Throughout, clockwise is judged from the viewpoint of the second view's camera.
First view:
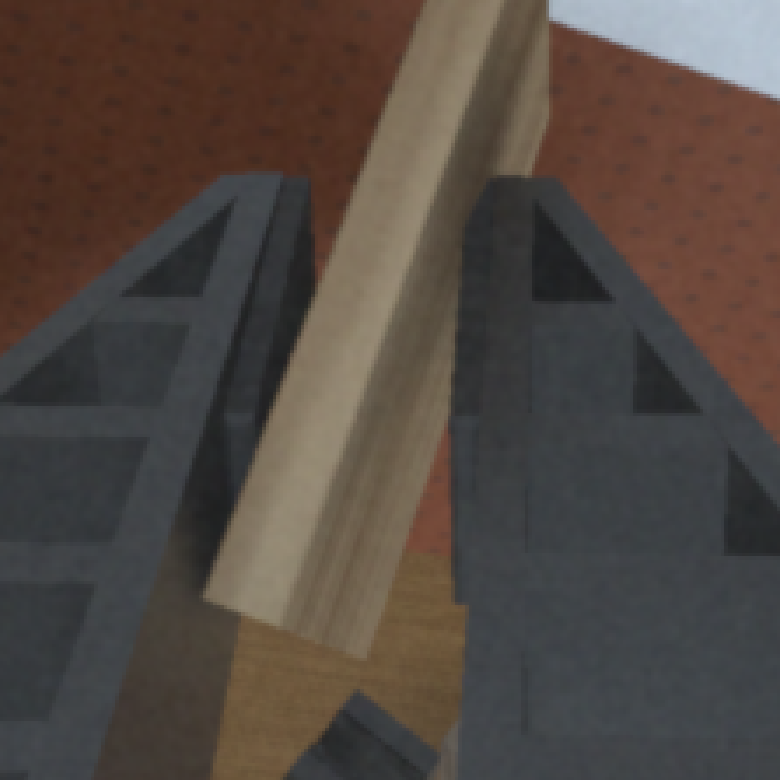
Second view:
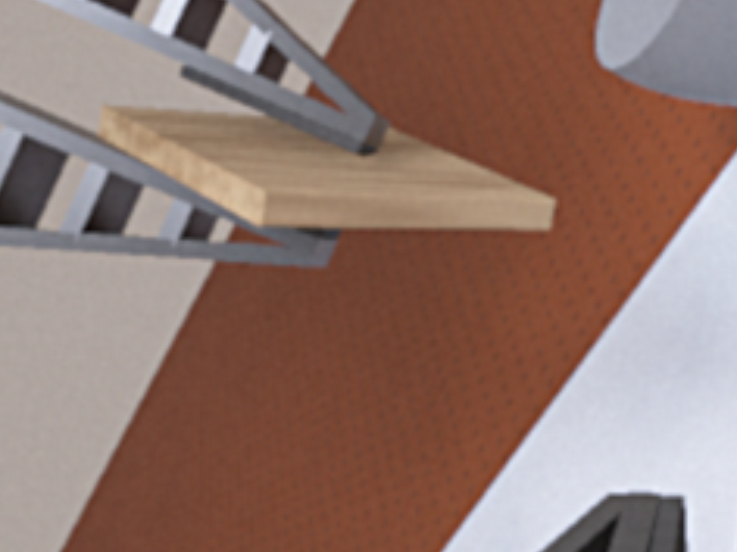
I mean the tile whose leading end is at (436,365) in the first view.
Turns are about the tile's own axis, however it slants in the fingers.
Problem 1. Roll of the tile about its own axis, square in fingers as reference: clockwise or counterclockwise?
counterclockwise
